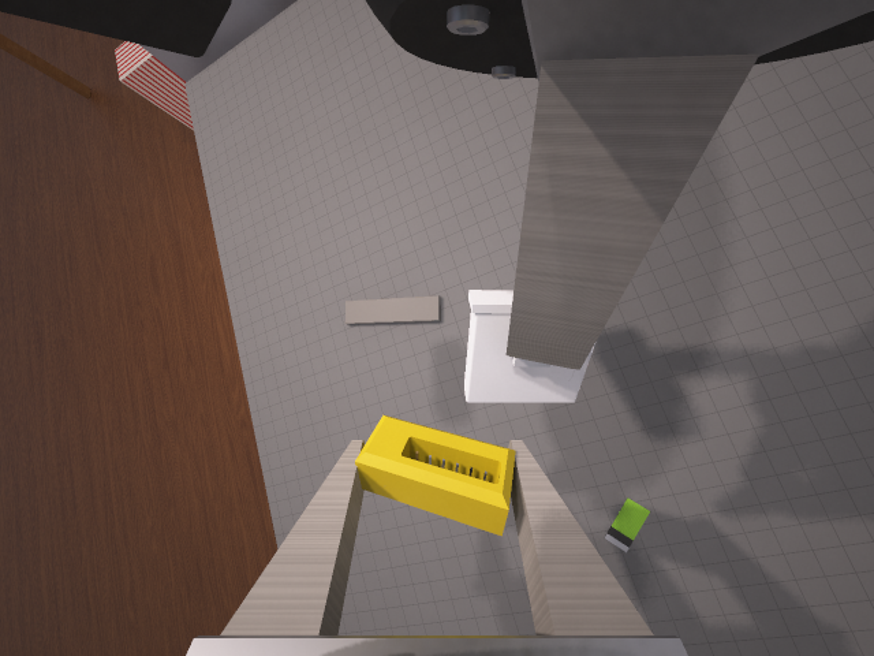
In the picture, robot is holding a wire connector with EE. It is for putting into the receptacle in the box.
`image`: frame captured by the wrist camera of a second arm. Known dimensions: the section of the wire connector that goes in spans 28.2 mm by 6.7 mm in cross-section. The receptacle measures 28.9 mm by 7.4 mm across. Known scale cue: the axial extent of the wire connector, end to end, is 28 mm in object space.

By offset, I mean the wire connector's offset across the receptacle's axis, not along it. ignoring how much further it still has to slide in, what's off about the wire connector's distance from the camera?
it's too far
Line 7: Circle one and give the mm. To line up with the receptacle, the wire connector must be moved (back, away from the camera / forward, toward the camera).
Forward, toward the camera, 7.2 mm
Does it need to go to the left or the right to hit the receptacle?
left
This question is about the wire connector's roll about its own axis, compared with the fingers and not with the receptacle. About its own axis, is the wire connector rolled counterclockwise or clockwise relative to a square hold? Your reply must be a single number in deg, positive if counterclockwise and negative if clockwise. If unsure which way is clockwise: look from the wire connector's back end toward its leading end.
18.6
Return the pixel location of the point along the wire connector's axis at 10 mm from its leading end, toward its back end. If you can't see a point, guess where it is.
(524, 364)
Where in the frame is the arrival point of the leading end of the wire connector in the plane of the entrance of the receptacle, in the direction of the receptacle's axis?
(505, 449)
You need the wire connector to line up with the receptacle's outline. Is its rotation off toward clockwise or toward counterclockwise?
It's off toward counterclockwise.
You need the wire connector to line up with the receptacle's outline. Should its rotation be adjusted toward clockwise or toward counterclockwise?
It should be adjusted toward clockwise.
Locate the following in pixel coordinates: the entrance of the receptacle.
(450, 458)
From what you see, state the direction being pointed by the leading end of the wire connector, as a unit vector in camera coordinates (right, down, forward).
[-0.02, 0.85, 0.52]
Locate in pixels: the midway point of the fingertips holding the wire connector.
(542, 341)
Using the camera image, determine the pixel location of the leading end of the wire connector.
(517, 394)
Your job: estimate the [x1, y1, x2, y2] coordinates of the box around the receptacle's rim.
[400, 436, 501, 485]
